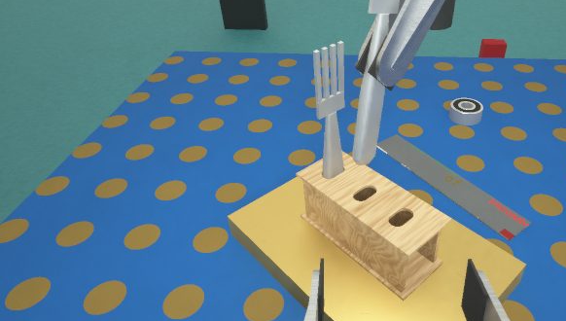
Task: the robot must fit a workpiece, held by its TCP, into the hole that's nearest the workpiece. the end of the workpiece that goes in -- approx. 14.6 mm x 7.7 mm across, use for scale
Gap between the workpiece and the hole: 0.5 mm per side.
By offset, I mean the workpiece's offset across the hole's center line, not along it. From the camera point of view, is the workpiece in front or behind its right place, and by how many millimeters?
In front, 1.3 mm
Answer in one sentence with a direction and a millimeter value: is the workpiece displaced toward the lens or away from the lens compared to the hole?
It is displaced 1.3 mm toward the lens.
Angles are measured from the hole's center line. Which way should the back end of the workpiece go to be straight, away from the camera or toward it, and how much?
Toward the camera, 12 degrees.
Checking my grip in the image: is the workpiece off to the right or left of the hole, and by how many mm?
Left, 1.5 mm
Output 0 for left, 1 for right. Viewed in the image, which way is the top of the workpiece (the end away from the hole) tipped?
1
